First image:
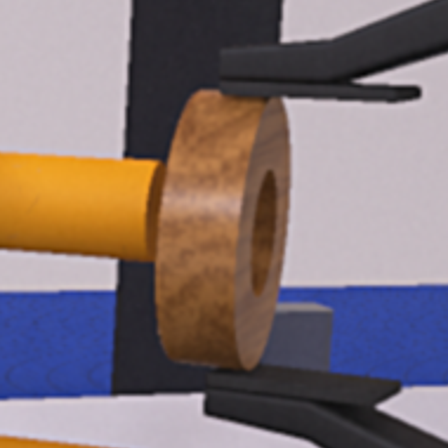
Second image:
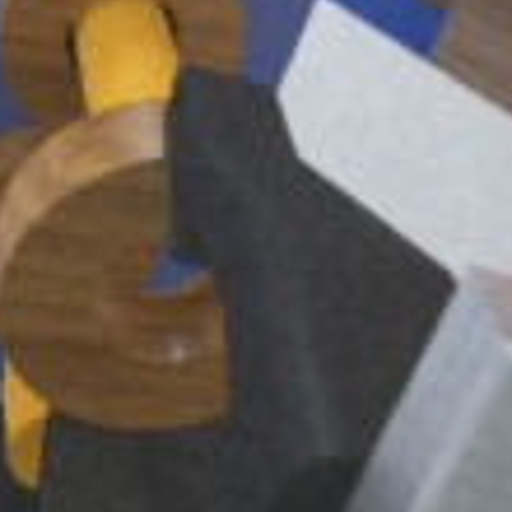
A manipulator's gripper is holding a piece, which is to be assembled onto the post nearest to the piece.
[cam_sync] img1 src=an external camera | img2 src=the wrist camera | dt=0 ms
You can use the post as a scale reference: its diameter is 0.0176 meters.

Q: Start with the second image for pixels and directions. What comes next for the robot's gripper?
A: Move the piece 2.3 mm to the right. Then slide it straight on.
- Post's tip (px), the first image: (157, 211)
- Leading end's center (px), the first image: (188, 226)
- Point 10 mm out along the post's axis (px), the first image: (214, 215)
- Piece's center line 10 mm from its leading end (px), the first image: (246, 231)
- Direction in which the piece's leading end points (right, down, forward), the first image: [-0.92, -0.11, 0.37]
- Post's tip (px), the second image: (163, 196)
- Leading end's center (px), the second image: (156, 232)
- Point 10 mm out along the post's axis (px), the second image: (175, 242)
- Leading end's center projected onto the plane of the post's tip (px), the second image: (150, 205)
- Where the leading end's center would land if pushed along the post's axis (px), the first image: (154, 224)
